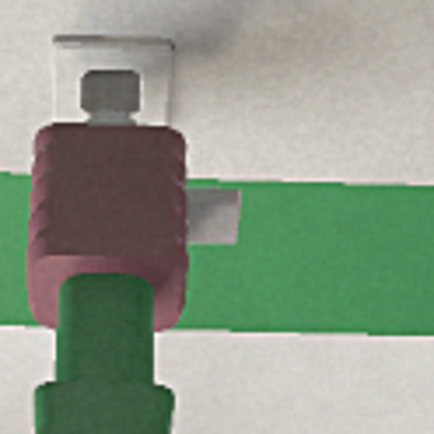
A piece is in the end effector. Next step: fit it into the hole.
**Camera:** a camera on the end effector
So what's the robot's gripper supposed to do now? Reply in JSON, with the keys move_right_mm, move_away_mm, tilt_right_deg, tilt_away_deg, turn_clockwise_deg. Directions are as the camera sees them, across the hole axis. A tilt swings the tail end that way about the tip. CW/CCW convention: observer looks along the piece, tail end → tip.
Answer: {"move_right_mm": 0.0, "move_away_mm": 0.0, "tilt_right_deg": 0, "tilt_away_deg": 0, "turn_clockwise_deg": 0}
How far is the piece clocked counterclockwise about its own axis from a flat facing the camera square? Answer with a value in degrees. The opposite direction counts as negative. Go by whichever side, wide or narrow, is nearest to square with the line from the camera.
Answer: 0
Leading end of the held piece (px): (110, 123)
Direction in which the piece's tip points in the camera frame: [0.01, -0.80, 0.60]
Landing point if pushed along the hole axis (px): (111, 93)
